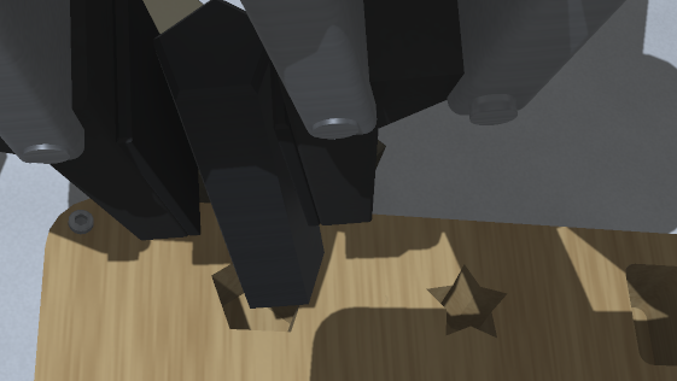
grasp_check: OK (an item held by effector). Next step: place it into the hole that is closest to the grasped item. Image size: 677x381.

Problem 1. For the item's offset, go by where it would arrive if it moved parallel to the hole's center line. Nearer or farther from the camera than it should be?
farther

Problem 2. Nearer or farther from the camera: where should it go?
nearer

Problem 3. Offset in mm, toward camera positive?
-2.8 mm

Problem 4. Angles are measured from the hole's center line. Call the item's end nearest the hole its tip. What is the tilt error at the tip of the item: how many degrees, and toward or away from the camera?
7° away from the camera

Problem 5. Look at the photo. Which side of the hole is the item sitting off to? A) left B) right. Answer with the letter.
B

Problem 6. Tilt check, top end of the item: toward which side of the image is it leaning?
Left
